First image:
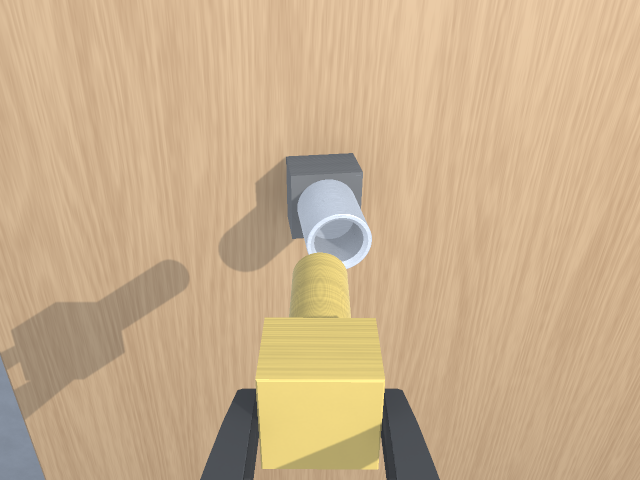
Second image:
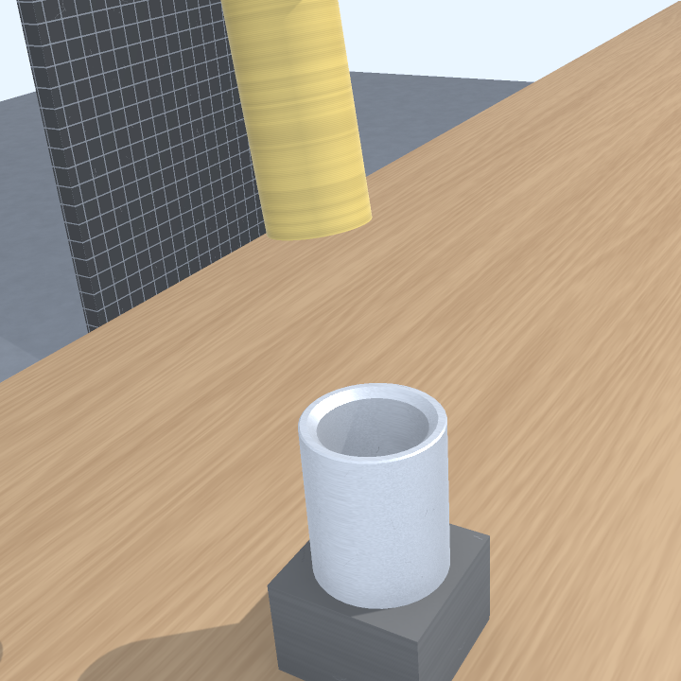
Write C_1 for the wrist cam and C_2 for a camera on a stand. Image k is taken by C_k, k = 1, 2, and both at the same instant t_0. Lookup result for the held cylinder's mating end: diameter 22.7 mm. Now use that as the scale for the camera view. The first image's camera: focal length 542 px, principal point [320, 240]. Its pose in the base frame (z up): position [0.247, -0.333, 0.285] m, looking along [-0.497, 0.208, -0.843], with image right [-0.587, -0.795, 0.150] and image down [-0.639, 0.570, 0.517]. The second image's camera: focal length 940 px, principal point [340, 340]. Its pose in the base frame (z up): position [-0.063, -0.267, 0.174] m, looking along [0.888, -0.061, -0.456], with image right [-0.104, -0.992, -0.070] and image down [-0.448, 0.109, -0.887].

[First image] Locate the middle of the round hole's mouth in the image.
[339, 243]
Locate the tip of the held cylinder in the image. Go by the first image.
[320, 276]
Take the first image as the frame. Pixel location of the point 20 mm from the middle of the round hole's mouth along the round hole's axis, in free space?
[347, 266]
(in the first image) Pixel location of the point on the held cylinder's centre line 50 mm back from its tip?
[320, 355]
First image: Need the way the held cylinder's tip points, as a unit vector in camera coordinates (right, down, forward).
[0.00, -0.46, 0.89]
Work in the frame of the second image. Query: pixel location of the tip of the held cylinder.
[319, 225]
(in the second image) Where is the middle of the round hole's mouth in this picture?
[372, 419]
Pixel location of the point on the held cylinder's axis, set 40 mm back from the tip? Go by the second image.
[285, 30]
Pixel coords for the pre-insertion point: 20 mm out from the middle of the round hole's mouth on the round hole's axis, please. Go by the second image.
[366, 337]
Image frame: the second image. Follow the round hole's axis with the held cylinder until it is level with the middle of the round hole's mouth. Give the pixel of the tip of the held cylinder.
[332, 384]
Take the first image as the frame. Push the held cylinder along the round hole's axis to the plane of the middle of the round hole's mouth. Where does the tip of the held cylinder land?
[307, 229]
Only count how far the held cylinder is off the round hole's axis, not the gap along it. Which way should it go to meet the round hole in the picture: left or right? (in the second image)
Right
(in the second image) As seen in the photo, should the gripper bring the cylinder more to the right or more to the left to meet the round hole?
It should bring it more to the right.
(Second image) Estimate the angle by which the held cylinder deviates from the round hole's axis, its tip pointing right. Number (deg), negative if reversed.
5
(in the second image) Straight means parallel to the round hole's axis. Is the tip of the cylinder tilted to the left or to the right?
The tip is tilted to the right.
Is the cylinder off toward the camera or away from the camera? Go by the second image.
away from the camera
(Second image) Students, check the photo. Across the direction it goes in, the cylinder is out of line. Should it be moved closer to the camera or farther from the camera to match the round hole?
Closer
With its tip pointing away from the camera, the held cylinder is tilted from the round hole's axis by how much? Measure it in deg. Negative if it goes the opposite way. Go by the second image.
-8
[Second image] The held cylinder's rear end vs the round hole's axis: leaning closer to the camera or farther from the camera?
farther
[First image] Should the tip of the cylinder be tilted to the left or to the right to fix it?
The tip should be tilted to the left.
